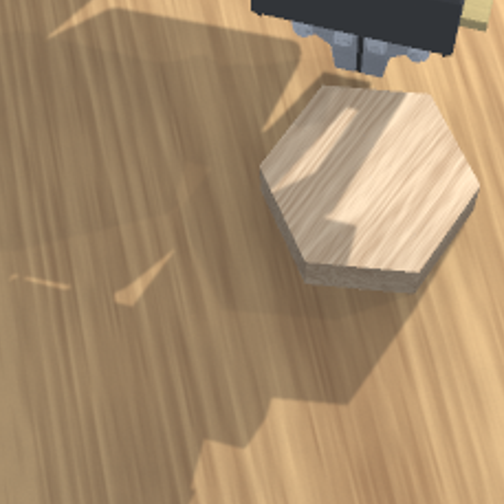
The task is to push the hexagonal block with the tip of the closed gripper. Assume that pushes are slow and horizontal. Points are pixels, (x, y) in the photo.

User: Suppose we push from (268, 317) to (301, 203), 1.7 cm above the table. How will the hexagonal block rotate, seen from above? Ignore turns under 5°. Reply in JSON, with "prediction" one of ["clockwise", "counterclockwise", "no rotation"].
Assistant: {"prediction": "clockwise"}
